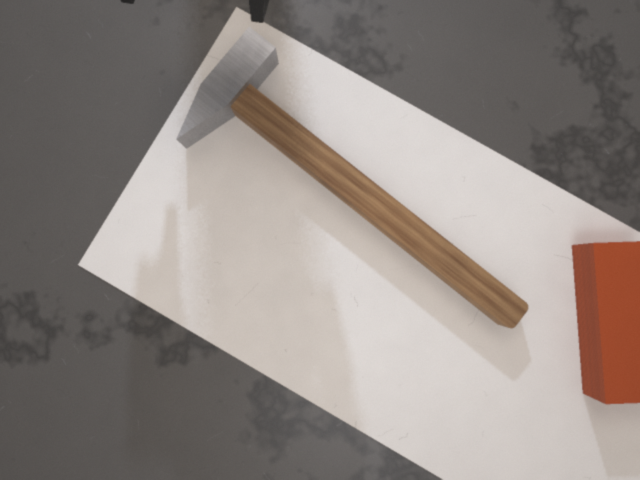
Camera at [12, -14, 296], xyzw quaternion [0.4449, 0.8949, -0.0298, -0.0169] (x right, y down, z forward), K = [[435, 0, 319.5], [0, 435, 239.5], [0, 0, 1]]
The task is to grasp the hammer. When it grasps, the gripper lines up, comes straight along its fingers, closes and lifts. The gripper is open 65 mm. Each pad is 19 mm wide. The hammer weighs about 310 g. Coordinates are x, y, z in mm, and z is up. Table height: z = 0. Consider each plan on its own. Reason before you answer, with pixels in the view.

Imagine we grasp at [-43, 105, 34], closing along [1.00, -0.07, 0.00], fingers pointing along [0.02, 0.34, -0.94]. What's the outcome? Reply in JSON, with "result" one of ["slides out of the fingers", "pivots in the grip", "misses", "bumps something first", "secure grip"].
Open fingertips: [497, 358] and [566, 276]
Their height above the table: 34 mm
Way in: clear.
Between the pads: nothing. They close 15 mm short of it.
Answer: {"result": "misses"}

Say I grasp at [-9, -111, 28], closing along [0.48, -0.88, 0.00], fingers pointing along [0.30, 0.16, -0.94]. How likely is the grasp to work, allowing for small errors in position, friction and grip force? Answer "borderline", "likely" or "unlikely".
Open fingertips: [164, 141] and [267, 156]
Their height above the table: 28 mm
Way in: clear.
Between the pads: nothing. They close 3 mm short of it.
Answer: unlikely

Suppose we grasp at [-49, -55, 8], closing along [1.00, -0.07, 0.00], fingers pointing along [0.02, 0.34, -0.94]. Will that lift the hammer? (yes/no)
Open fingertips: [292, 195] and [355, 124]
Their height above the table: 8 mm
Way in: clear.
The fingers overlap it by 13 mm from their tips.
Width at the pads: 21 mm
Once gripped, the pads press on it head-on.
Weight: about 310 g
Center of mass: [253, 103]
The pads can hold that.
Answer: yes
